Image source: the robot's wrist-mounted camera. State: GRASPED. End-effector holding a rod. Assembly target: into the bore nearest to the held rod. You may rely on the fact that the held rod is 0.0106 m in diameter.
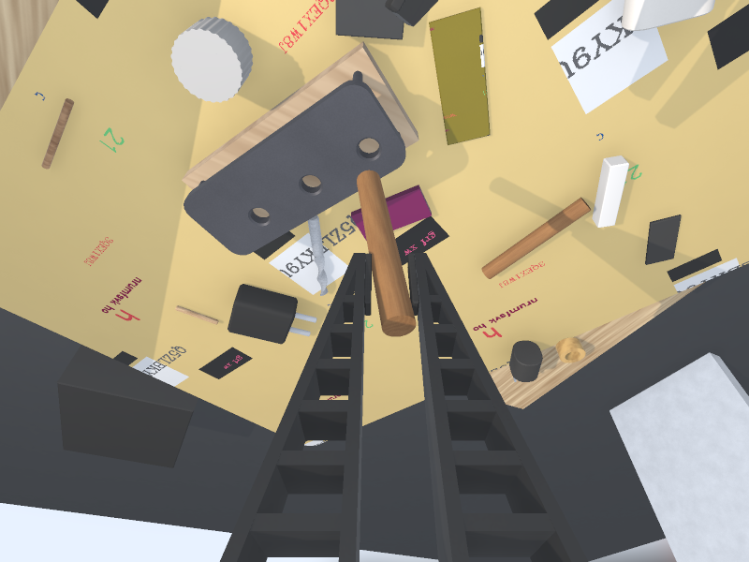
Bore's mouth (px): (369, 149)
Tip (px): (368, 180)
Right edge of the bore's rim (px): (379, 149)
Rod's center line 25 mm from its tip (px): (375, 215)
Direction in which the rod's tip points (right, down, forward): [-0.13, -0.71, 0.69]
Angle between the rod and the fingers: 8°
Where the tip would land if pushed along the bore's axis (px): (369, 146)
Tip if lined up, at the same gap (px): (368, 184)
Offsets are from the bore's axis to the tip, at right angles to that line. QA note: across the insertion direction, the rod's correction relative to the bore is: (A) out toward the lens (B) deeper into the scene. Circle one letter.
B
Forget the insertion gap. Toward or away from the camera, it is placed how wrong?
Too much toward the camera
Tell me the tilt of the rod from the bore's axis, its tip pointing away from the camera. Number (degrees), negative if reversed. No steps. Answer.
-2
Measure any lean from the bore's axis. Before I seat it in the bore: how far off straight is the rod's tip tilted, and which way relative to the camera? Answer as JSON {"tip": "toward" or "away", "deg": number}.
{"tip": "toward", "deg": 2}
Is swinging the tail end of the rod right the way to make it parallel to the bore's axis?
No
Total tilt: 8°
